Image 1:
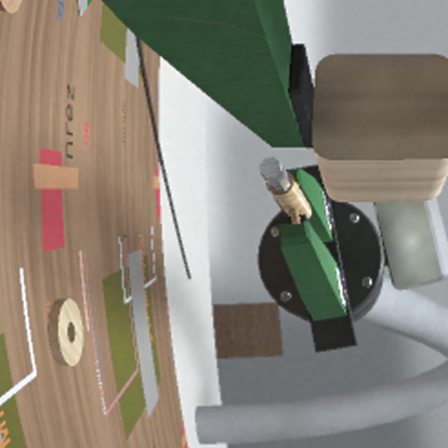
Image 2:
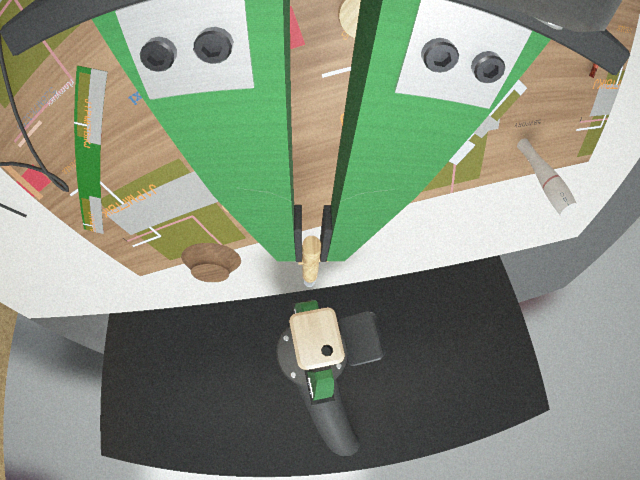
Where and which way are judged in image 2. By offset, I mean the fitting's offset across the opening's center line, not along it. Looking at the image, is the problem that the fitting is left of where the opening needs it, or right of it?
It's left of it.

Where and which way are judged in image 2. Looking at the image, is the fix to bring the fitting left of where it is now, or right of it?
The fix is to bring it right.

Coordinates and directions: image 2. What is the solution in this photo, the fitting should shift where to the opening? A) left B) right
B

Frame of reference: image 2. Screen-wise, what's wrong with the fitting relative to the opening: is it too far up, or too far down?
It's too far up on the screen.

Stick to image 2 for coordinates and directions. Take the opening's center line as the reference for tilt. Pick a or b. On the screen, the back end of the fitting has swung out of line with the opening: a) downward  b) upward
a
